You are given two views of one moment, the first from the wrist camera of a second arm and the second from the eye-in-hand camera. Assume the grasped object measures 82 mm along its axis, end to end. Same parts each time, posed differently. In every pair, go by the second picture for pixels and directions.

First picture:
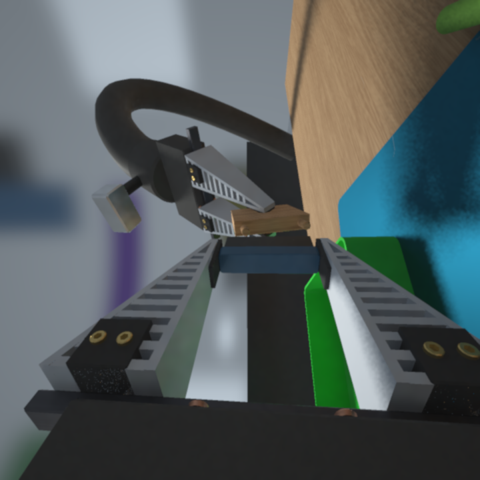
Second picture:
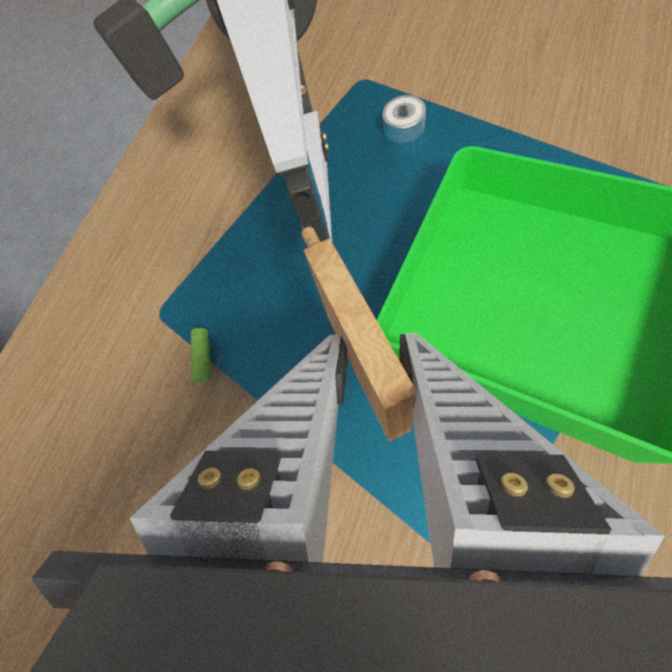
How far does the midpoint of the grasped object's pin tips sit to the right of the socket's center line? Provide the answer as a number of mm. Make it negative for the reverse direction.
-1

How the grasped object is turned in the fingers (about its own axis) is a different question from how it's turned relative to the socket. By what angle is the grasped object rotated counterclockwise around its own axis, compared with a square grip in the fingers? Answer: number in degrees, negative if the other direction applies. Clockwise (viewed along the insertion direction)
4

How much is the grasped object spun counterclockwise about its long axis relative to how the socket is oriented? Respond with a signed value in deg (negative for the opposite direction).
-2
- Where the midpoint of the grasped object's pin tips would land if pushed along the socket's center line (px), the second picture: [311, 233]
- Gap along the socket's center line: 16 mm

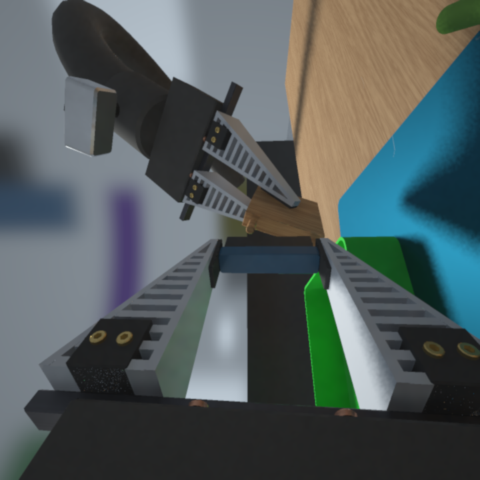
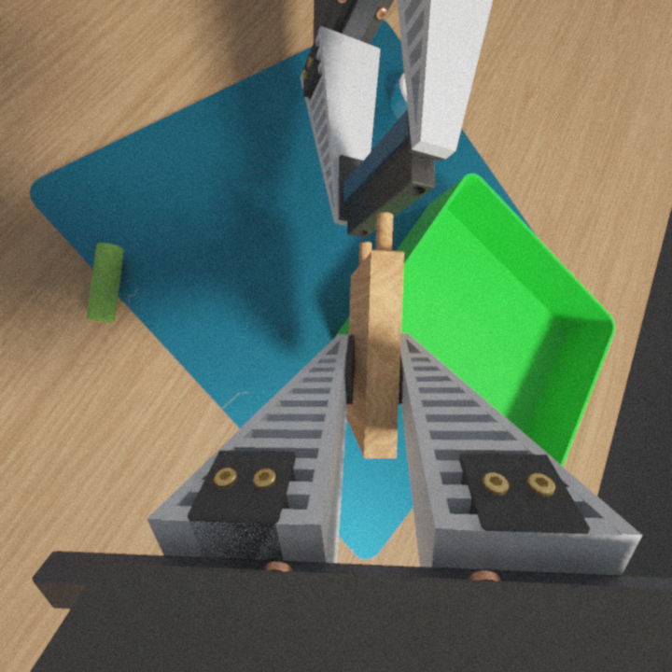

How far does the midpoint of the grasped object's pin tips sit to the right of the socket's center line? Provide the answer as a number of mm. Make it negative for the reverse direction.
-4

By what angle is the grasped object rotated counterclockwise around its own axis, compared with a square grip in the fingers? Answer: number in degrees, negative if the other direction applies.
-10

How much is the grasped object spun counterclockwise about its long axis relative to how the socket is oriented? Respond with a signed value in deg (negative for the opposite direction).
18
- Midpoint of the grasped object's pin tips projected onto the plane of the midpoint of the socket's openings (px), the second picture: [373, 222]
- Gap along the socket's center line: 3 mm

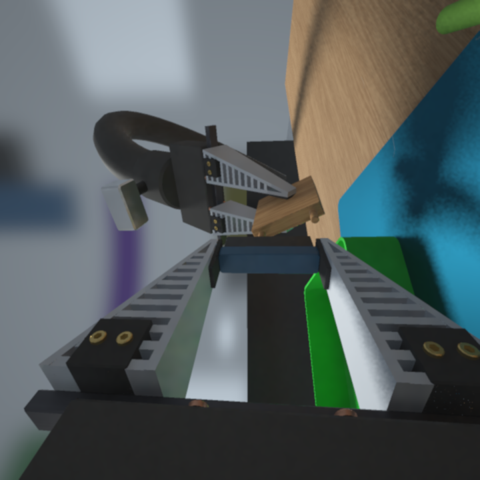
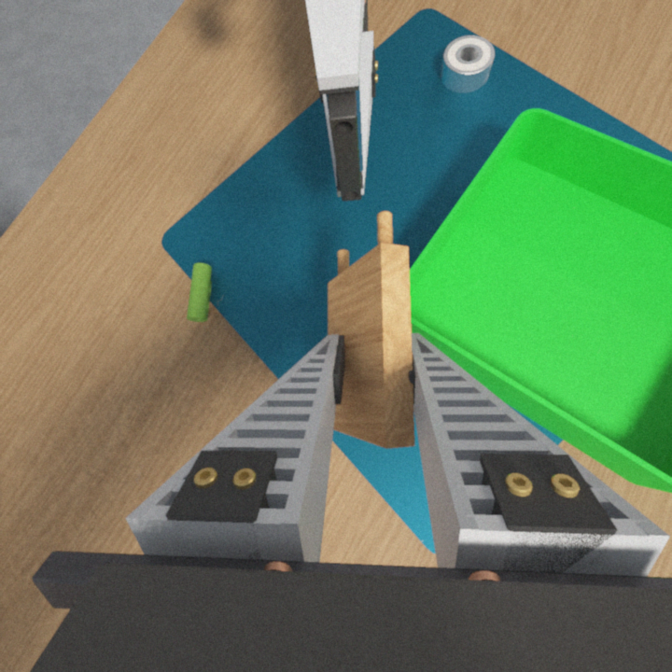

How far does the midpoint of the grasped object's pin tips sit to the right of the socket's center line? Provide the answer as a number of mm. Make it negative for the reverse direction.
4

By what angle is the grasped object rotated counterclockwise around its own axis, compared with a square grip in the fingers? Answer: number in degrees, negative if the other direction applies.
-27

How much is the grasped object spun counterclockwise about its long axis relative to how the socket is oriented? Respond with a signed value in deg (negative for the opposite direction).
-27
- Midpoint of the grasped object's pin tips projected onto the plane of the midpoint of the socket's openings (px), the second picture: [359, 185]
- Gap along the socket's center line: 23 mm
